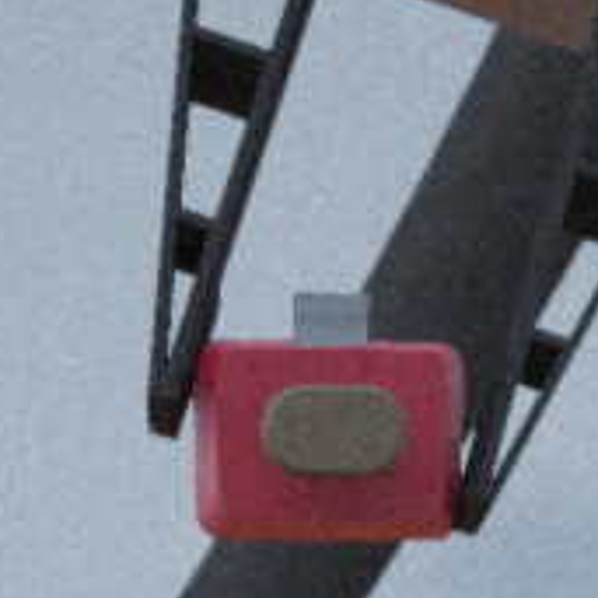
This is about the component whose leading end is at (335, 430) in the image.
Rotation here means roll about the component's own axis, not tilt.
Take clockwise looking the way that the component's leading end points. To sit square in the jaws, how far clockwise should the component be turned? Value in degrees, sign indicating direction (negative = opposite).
-17

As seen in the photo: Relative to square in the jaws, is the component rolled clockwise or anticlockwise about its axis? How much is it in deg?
17° anticlockwise

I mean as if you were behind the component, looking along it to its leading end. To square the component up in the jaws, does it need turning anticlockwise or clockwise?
Anticlockwise

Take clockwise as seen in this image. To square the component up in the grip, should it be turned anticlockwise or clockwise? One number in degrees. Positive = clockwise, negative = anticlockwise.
17
